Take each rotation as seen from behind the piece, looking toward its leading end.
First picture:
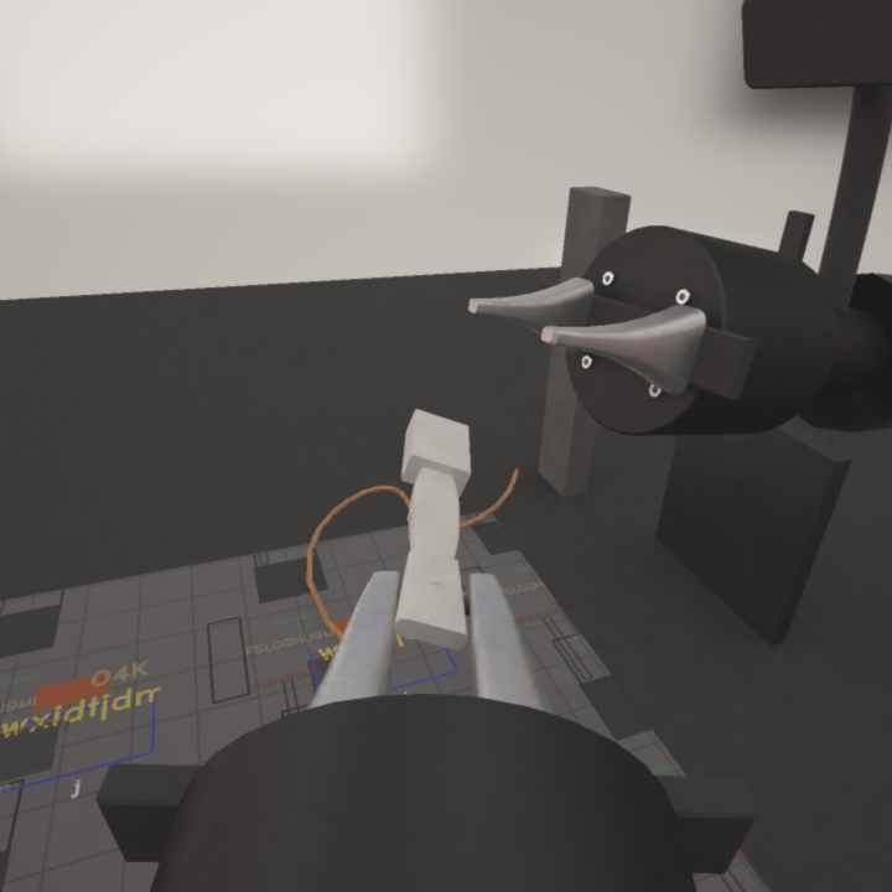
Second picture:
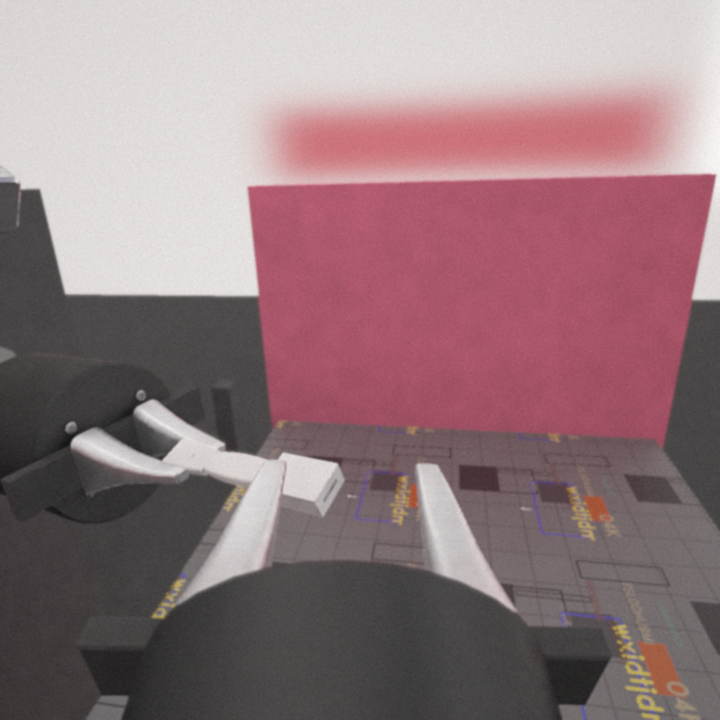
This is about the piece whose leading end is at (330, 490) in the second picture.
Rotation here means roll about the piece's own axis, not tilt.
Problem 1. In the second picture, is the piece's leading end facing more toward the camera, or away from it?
toward

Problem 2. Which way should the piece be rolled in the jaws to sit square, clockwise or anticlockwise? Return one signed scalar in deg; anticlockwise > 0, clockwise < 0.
19
